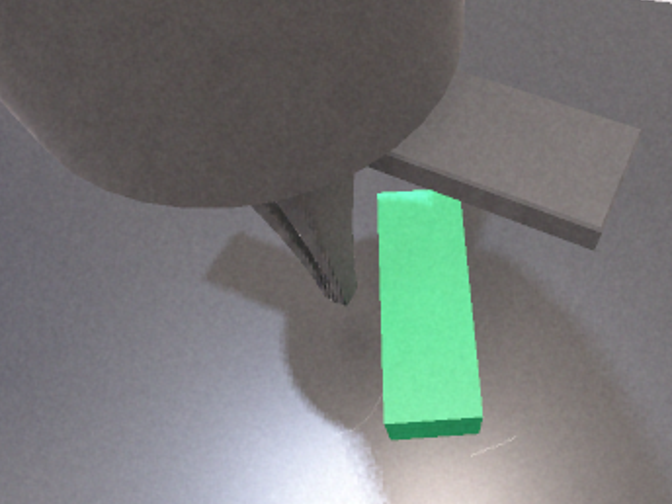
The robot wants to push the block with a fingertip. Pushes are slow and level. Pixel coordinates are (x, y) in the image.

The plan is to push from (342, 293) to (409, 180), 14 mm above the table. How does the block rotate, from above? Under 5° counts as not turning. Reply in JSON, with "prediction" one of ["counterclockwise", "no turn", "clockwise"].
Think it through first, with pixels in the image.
In the image, it goes mostly up.
The center of mass is at (426, 308). Projected to the push's height, it's at (425, 303).
The push's line passes left of the center of mass.
Pushing up, left of the center of mass, turns it clockwise.
Answer: {"prediction": "clockwise"}
